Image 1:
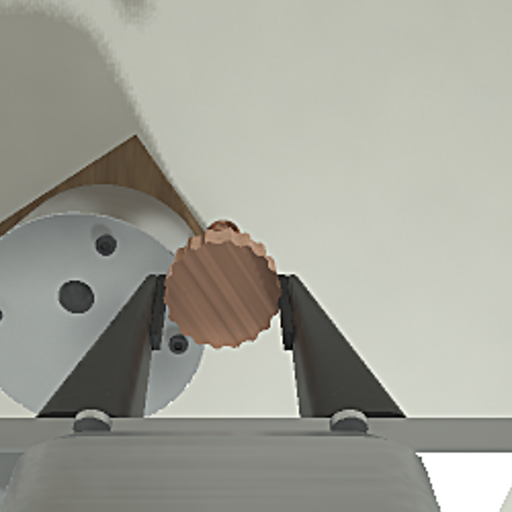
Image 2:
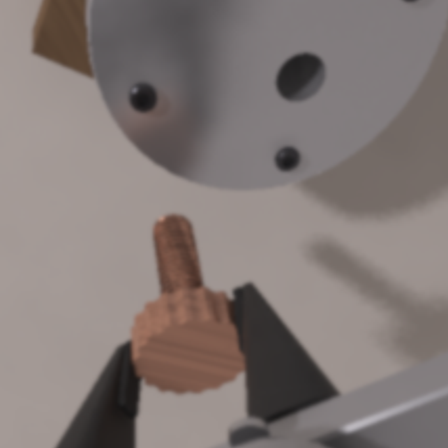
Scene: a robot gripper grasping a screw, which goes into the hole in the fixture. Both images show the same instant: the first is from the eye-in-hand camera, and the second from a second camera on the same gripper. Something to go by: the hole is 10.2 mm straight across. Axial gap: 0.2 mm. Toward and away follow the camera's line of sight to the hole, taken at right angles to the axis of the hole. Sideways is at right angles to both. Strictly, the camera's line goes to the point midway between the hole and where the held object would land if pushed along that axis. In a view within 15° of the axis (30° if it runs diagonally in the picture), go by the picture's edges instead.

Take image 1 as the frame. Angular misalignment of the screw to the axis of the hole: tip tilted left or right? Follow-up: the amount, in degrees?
0°
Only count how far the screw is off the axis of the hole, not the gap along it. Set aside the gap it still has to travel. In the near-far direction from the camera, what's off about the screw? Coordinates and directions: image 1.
It's too near the camera.
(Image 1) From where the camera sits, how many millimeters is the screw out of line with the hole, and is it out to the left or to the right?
32.0 mm, to the right
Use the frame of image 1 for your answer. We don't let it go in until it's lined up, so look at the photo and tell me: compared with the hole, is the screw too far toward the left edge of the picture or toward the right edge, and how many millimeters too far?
Toward the right edge, 32.0 mm
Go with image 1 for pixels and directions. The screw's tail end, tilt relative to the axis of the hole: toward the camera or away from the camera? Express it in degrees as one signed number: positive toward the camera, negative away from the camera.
0
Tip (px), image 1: (223, 237)
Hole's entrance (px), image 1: (76, 297)
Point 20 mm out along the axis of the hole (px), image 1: (56, 329)
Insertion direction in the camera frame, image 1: [0.00, -0.37, 0.93]
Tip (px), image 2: (172, 229)
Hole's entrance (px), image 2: (300, 78)
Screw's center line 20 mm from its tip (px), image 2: (182, 287)
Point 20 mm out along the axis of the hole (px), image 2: (328, 131)
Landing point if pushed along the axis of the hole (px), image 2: (172, 228)
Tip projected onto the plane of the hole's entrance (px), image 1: (223, 236)
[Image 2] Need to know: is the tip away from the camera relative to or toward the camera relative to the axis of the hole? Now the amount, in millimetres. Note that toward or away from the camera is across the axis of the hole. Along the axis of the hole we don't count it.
26.5 mm away
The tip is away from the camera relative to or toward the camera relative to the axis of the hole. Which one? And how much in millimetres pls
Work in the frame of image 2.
26.5 mm away
